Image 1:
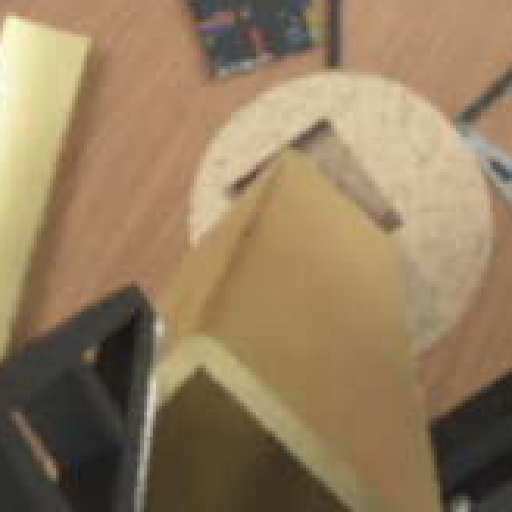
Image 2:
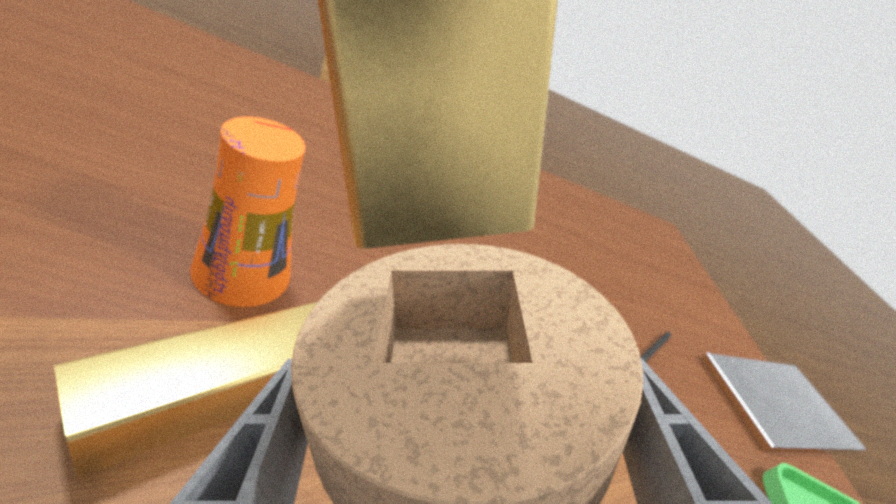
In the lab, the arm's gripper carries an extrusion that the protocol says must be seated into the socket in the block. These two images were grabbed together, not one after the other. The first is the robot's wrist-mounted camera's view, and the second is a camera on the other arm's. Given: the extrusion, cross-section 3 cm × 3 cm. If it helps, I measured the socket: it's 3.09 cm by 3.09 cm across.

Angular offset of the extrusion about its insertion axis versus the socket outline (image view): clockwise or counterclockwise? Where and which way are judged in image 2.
counterclockwise

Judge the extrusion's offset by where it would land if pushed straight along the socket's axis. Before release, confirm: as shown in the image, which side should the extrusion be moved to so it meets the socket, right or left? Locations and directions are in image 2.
Right

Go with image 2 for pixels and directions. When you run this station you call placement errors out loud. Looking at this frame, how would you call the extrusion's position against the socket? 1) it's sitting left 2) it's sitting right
1
